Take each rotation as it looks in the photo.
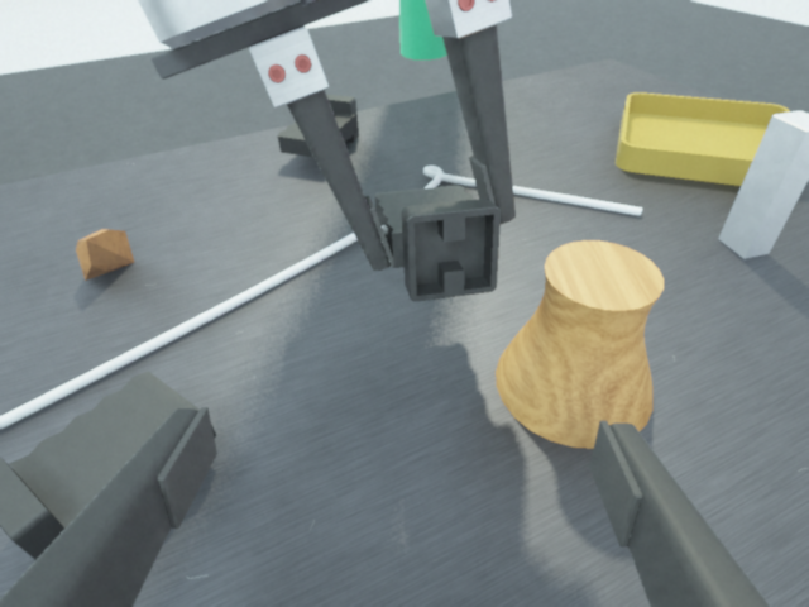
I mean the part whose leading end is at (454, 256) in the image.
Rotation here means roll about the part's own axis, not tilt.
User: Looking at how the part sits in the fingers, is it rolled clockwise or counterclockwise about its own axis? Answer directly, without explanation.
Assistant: Clockwise
